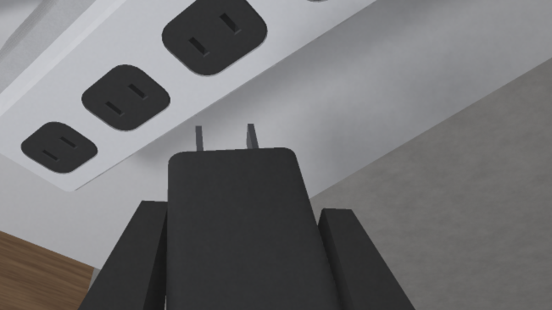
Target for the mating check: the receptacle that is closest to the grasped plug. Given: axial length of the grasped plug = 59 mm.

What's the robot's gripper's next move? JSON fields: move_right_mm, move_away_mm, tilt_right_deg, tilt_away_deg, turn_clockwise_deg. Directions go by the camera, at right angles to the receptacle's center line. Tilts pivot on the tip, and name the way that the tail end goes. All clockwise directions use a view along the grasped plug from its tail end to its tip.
{"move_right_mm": -5.5, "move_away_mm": -3.2, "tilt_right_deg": -7, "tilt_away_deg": 6, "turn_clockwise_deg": -42}
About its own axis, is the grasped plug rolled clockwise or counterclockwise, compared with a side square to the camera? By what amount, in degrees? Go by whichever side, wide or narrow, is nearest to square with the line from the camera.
clockwise, 7 degrees
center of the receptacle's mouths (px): (213, 35)
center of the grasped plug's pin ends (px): (224, 133)
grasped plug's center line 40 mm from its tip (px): (243, 275)
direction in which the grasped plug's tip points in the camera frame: [-0.06, -0.66, 0.75]
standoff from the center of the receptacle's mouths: 37.6 mm
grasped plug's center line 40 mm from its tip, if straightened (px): (212, 285)
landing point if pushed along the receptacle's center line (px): (230, 46)
